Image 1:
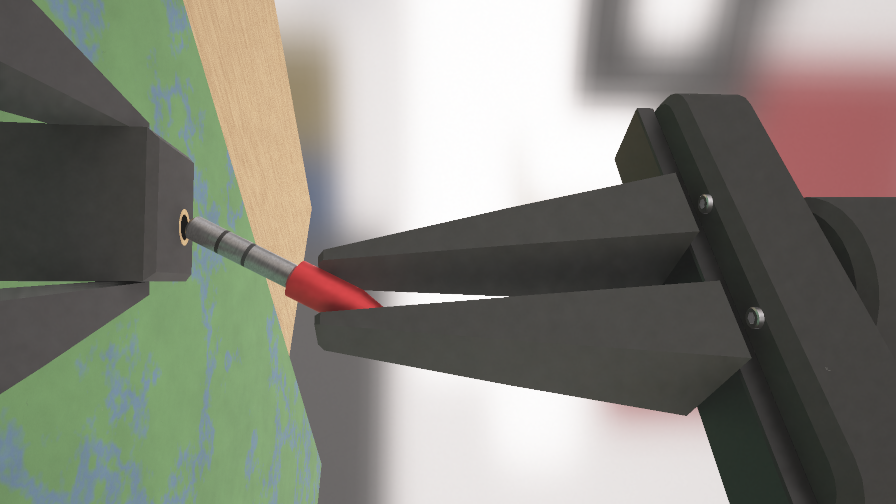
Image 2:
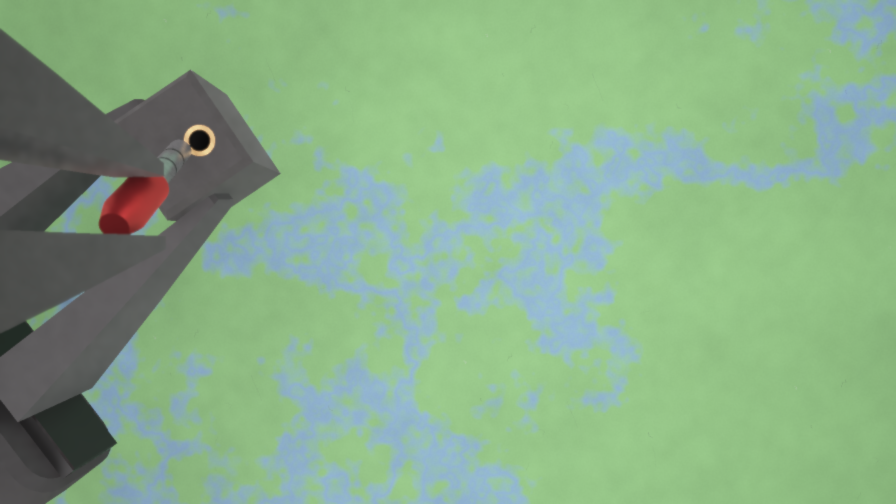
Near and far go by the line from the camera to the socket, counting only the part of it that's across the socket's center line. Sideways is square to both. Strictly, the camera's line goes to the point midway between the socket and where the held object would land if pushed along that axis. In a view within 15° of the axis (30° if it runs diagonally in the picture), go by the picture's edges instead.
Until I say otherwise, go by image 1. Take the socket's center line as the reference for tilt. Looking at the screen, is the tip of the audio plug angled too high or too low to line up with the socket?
Too high
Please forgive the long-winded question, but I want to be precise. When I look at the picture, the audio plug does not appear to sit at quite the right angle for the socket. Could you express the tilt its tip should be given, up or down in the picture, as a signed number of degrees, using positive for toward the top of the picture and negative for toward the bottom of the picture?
-25.0°
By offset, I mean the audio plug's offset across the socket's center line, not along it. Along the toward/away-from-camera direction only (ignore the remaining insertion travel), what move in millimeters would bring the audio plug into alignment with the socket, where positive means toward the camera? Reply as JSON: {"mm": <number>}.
{"mm": -5.2}
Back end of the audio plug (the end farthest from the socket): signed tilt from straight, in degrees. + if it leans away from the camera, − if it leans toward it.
-13.5°
